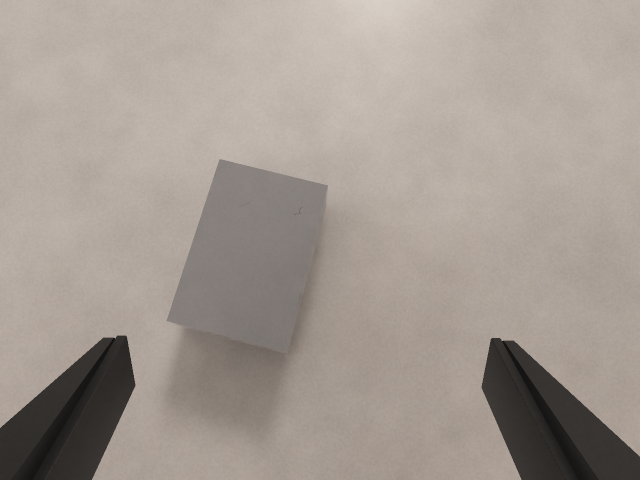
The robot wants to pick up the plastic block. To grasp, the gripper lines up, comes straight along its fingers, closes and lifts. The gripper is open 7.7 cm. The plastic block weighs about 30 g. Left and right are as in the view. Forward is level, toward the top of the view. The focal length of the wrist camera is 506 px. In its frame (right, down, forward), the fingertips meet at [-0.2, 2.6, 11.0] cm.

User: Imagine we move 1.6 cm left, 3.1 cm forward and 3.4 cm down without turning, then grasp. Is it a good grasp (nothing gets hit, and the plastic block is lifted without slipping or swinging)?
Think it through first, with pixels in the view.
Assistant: Open fingertips: [127, 256] and [386, 259]
Their height above the table: 1.5 cm
Way in: clear.
The fingers overlap it by 1.2 cm from their tips.
Width at the pads: 3.7 cm
Once gripped, the pads press on it about 10° from head-on.
Weight: about 30 g
Center of mass: [254, 258]
The pads can hold that.
Answer: Yes
